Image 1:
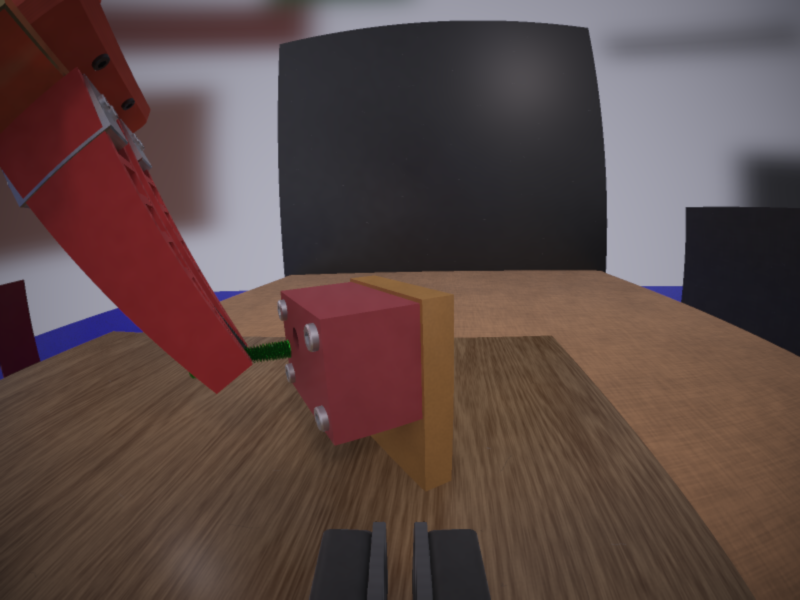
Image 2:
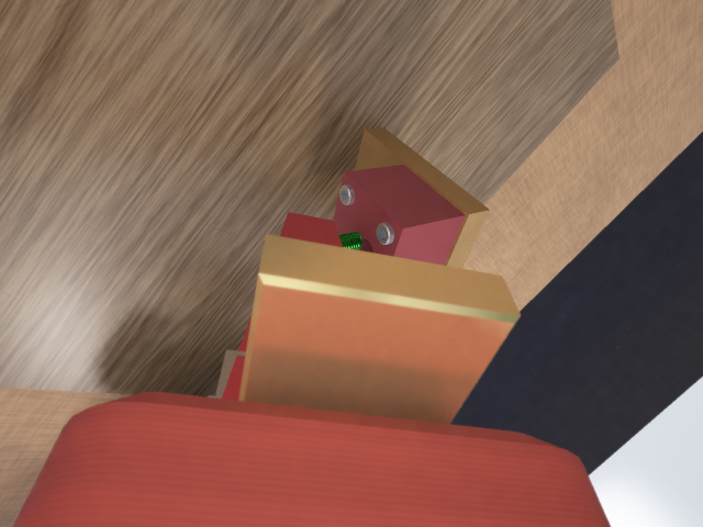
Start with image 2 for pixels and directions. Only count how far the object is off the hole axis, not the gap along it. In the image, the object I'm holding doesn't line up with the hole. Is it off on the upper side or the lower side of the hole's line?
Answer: upper
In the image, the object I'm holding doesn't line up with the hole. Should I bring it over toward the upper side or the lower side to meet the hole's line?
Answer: lower
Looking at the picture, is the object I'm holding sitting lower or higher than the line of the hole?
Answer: higher
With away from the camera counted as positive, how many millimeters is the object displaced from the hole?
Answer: 1 mm
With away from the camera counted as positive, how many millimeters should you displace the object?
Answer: -1 mm
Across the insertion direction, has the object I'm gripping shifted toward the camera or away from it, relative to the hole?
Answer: It has shifted away from the camera.
